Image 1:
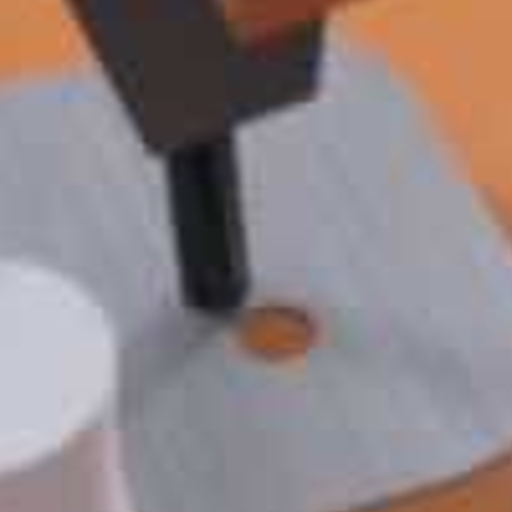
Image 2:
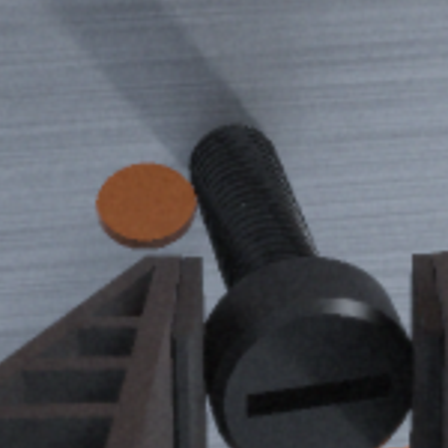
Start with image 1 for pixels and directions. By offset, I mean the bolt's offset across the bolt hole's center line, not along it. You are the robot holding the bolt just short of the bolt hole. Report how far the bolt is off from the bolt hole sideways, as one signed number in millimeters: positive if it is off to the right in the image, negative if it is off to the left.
-6.3 mm
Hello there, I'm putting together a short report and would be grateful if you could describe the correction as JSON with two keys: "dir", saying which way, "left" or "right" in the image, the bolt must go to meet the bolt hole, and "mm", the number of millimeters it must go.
{"dir": "right", "mm": 6.3}
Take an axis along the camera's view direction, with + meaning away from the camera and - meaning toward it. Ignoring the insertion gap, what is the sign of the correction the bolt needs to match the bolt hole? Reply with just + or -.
-
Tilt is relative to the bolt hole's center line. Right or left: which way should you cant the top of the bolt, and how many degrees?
Right, 3 degrees
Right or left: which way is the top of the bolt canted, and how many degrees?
Left, 3 degrees
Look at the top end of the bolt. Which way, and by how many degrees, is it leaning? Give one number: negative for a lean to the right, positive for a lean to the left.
+3°
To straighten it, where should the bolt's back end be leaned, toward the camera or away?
It should be leaned toward the camera.
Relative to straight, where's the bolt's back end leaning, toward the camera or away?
It's leaning away from the camera.
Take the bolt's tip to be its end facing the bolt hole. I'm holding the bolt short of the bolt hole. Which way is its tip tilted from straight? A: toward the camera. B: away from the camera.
A
